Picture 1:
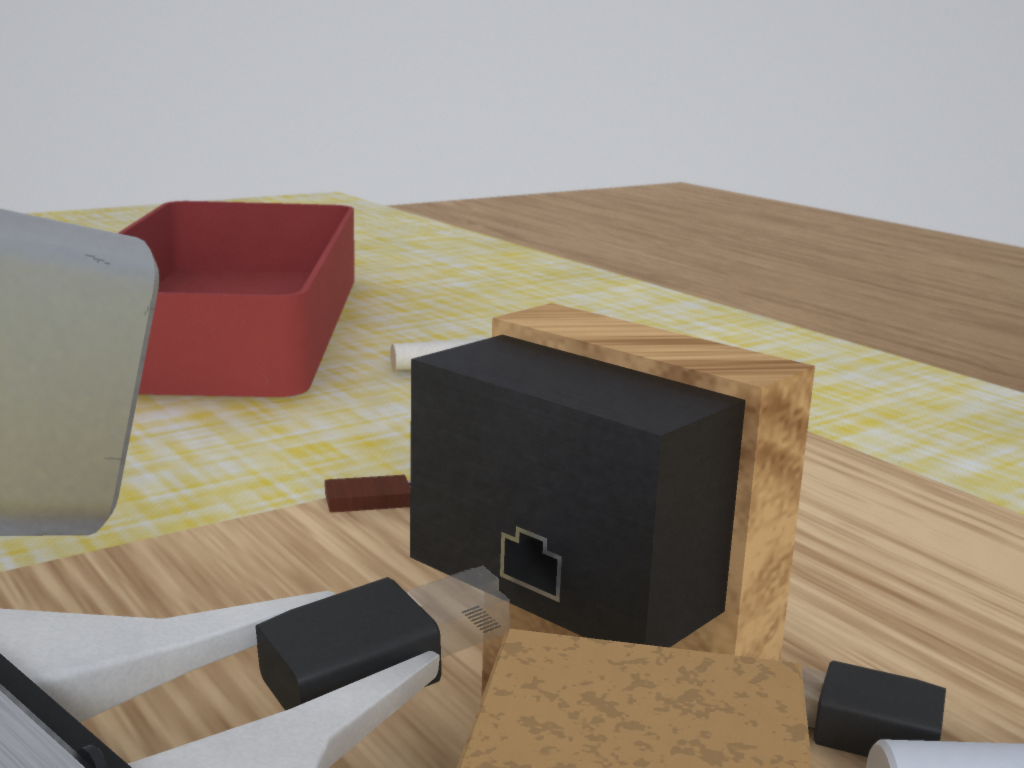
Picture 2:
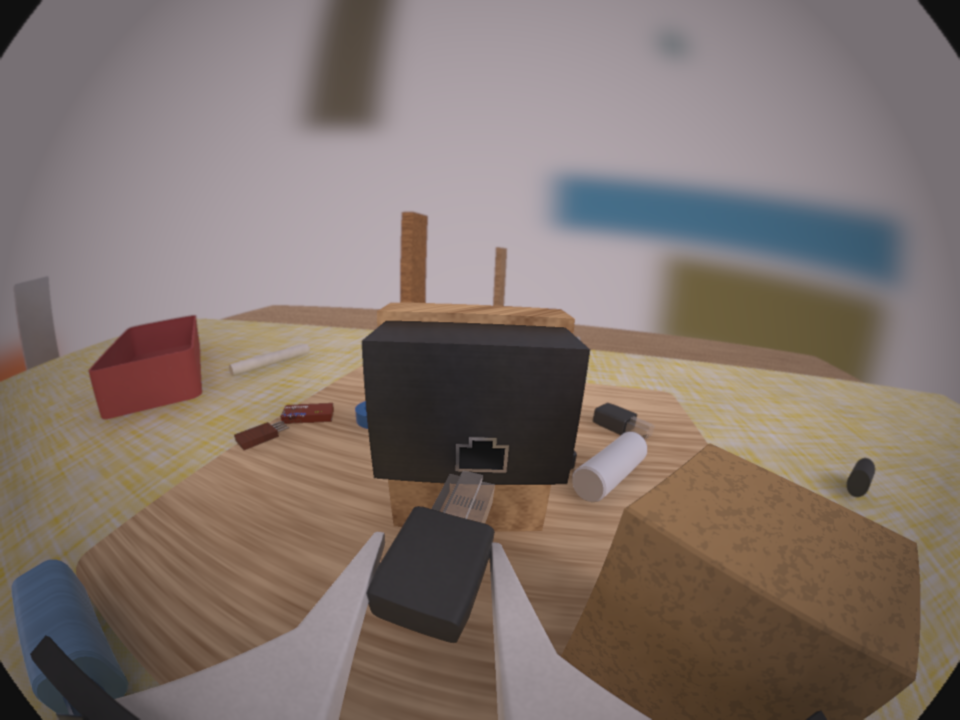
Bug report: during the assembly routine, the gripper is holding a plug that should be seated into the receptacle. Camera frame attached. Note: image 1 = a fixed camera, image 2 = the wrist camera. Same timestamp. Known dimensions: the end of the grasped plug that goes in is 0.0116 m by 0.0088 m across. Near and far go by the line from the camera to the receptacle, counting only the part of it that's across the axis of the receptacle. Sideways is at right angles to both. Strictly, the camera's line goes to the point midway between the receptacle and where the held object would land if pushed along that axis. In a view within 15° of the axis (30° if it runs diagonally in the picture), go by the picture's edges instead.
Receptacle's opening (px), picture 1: (530, 566)
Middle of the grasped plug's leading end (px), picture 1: (492, 598)
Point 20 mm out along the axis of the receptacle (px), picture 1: (449, 606)
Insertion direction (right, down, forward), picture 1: [0.66, -0.21, 0.72]
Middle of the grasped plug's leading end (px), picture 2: (471, 488)
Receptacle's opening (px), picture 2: (481, 458)
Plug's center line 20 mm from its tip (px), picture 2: (445, 546)
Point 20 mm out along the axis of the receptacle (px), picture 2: (483, 508)
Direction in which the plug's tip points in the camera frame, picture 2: [0.26, -0.36, 0.90]
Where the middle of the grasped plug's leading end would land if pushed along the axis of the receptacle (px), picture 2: (471, 472)
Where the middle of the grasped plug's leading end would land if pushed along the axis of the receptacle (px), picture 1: (518, 585)

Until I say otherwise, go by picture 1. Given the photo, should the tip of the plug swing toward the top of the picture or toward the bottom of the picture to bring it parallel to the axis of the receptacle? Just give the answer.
Up

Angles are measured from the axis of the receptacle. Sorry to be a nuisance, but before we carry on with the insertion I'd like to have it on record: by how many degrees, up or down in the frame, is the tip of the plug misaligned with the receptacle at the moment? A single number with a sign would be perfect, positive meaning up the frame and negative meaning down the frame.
-6°

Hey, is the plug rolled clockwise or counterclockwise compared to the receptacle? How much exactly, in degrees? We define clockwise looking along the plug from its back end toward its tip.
3° clockwise

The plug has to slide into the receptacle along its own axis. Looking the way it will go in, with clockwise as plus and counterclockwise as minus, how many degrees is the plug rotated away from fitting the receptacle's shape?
+3°

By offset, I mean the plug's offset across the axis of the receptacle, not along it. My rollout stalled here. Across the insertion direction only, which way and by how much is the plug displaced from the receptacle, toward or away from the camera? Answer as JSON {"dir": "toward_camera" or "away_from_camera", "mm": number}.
{"dir": "away_from_camera", "mm": 5}

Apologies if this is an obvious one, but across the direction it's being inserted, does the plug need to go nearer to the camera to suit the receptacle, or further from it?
nearer

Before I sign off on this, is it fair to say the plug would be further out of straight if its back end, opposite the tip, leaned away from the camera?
Yes

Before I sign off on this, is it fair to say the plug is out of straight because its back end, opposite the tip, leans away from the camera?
Yes

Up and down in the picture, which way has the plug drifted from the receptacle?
Down

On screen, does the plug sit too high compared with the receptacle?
No

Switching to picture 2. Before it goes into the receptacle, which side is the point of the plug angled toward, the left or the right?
It's angled toward the right.

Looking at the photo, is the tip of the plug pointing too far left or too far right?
It's pointing too far right.
